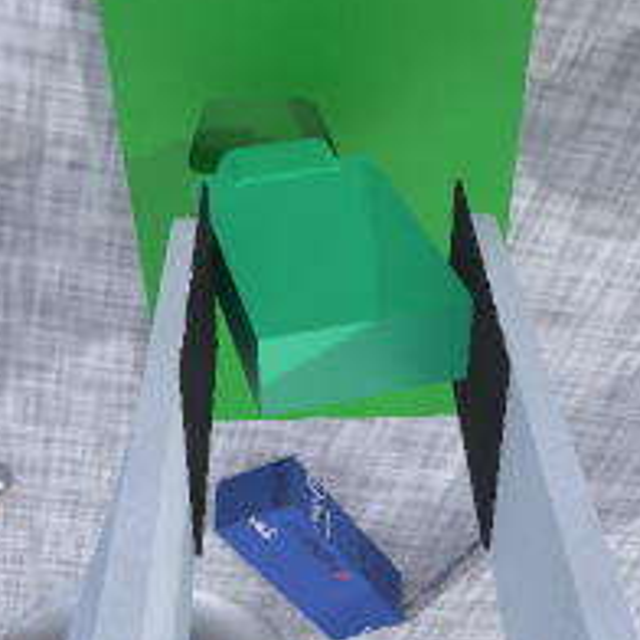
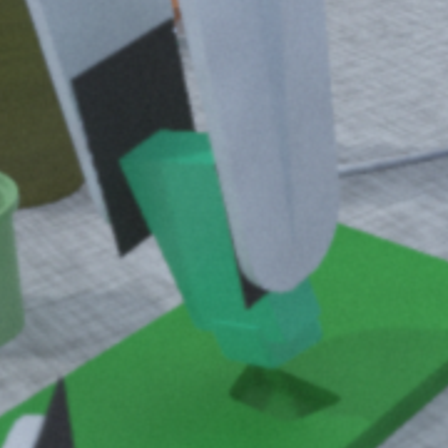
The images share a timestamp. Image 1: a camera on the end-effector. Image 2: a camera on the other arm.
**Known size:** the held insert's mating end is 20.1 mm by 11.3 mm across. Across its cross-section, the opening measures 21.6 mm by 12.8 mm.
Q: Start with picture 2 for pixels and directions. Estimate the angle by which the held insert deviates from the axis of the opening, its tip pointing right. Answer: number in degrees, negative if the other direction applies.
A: 18
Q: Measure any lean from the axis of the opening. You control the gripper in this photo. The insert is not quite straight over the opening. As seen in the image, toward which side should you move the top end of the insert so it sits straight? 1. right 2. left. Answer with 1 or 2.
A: 1
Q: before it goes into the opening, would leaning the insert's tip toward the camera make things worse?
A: yes
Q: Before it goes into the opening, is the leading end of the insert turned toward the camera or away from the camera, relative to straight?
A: toward
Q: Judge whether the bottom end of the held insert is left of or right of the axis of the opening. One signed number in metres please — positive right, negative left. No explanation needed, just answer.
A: -0.0015
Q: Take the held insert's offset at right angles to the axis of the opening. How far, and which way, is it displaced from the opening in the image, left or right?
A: 1.5 mm left
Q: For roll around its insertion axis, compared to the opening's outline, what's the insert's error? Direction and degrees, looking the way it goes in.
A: Clockwise 2°
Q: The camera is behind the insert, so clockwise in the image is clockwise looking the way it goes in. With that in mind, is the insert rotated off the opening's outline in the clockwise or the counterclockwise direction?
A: It's rotated off in the clockwise direction.
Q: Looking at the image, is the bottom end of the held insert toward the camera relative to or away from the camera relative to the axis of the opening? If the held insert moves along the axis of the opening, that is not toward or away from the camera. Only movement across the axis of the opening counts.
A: Away
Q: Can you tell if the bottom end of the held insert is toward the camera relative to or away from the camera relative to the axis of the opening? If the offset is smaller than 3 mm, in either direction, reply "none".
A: none
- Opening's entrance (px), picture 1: [261, 136]
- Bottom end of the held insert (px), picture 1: [274, 179]
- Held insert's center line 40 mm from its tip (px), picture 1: [368, 358]
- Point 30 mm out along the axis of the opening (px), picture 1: [256, 287]
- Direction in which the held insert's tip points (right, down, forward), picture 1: [-0.28, -0.51, 0.81]
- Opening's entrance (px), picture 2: [278, 393]
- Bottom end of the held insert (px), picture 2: [268, 346]
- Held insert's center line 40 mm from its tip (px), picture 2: [184, 147]
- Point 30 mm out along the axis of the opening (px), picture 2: [272, 250]
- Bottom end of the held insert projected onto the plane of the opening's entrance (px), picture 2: [269, 389]
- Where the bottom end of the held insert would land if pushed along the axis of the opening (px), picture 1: [275, 135]
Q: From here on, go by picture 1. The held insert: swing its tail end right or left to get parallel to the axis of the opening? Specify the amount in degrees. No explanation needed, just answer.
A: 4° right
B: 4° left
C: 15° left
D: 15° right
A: C
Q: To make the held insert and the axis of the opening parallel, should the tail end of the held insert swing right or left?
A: Left
